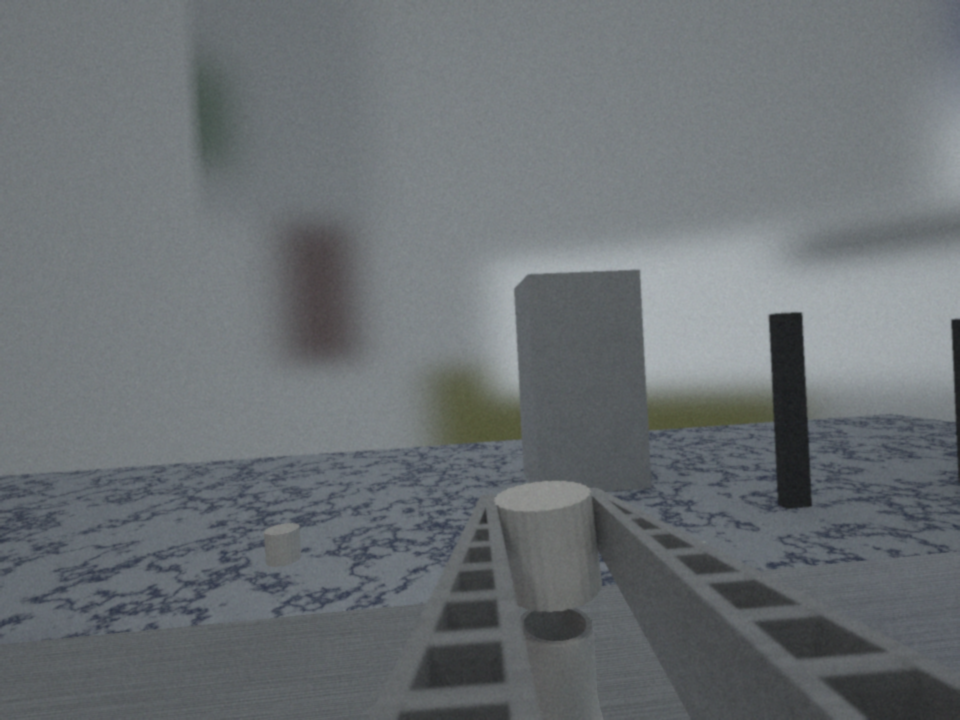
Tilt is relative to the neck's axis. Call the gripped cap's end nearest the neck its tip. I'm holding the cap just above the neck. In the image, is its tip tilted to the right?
Yes

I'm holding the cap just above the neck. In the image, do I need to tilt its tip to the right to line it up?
No
